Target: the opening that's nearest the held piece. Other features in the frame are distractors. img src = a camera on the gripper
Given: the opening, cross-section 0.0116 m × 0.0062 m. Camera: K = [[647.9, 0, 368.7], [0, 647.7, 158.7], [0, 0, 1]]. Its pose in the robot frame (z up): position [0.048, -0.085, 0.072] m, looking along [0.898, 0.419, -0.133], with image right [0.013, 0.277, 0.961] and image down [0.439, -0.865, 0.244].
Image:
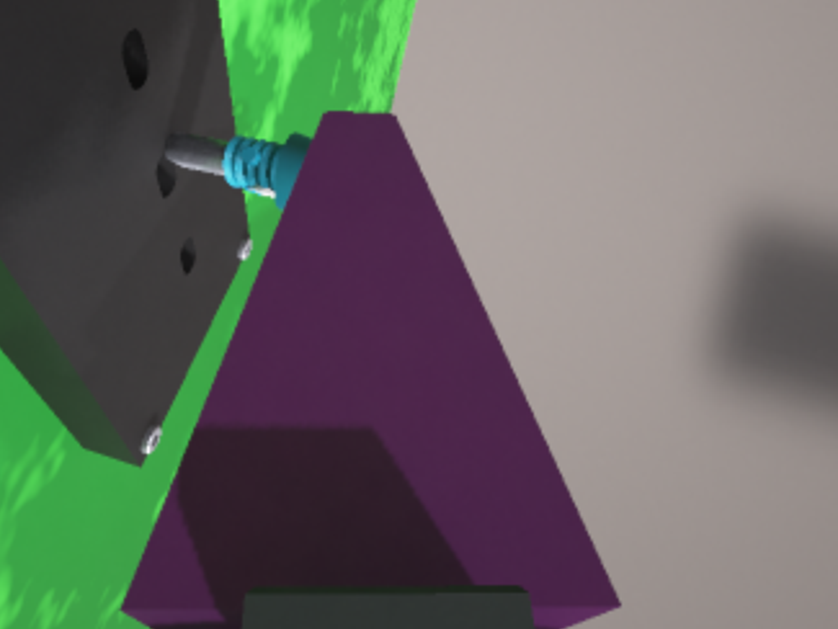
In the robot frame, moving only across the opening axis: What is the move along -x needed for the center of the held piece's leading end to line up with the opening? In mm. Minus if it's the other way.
-1.6
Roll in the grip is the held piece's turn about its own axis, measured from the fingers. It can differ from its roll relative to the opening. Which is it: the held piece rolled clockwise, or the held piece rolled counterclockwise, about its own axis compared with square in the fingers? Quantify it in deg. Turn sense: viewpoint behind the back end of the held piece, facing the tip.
29.3 deg counterclockwise
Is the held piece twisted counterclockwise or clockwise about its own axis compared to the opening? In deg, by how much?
29.3 deg counterclockwise
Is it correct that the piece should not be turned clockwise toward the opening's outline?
No
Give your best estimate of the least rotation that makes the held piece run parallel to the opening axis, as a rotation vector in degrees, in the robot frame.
[1, 5, 0]
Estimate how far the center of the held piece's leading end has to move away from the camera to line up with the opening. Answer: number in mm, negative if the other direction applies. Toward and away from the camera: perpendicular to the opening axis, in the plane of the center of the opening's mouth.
-0.3
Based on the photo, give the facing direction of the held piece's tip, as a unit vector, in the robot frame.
[0.09, -0.02, -1.00]
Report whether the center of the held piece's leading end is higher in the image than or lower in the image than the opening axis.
higher
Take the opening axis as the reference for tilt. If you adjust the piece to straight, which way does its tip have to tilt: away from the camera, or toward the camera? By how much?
Toward the camera, 4.6 degrees
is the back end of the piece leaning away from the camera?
no
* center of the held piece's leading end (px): (178, 149)
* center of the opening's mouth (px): (166, 174)
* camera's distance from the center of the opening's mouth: 13.7 cm
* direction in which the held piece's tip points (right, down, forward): [-0.96, -0.18, 0.21]
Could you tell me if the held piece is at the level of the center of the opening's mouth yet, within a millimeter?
yes
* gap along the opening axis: 0.6 mm
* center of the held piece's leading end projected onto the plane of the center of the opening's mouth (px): (175, 148)
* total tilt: 5.6 deg
